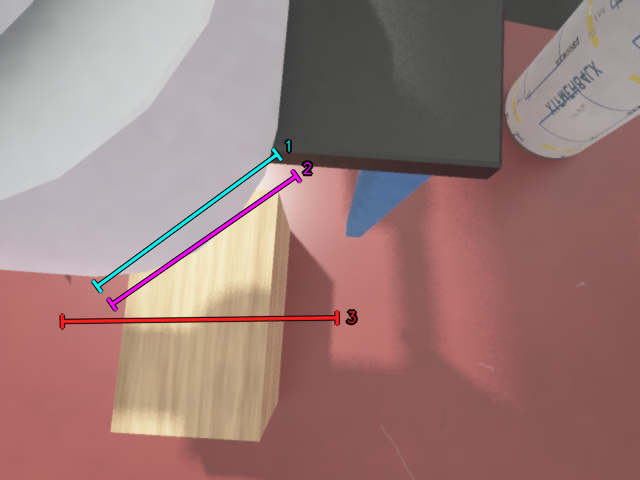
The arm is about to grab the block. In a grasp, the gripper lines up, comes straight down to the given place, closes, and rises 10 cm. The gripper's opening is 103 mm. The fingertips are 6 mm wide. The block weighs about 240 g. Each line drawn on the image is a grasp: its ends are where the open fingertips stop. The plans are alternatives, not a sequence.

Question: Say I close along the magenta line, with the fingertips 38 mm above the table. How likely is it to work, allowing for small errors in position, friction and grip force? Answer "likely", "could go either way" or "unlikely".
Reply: unlikely

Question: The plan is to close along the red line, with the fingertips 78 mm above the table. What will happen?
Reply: It's held firmly, and lifts cleanly.
